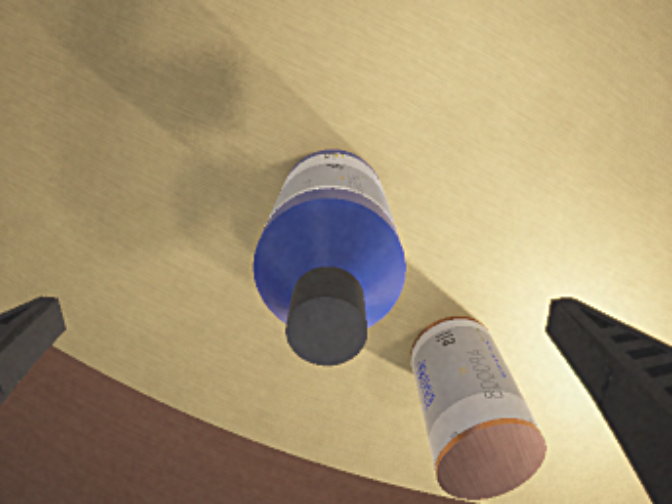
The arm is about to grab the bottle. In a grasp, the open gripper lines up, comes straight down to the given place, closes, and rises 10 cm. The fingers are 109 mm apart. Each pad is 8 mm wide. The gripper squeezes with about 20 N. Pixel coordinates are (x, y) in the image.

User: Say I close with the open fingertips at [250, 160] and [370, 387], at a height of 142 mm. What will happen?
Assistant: It's held firmly, and lifts cleanly.
